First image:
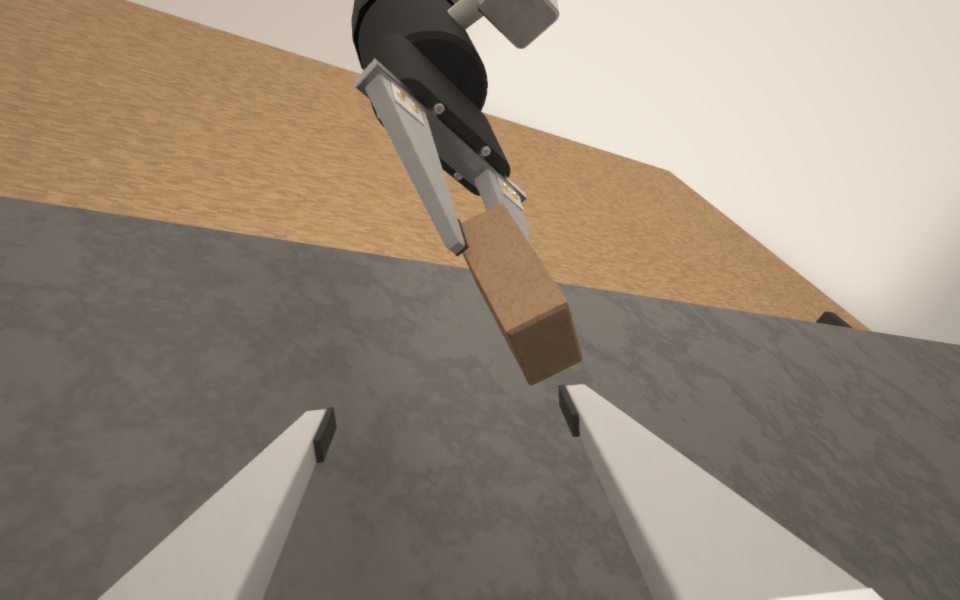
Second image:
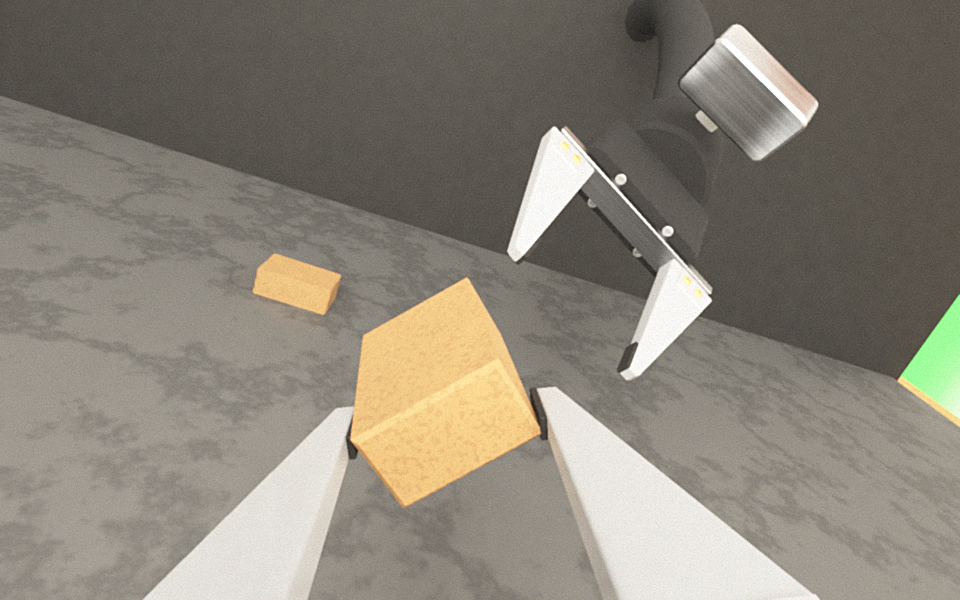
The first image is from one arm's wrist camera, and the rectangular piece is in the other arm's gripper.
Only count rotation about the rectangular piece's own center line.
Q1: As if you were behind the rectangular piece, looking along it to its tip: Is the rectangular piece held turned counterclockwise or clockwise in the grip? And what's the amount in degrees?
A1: 24° counterclockwise
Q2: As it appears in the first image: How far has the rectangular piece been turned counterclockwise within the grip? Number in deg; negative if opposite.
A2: -24
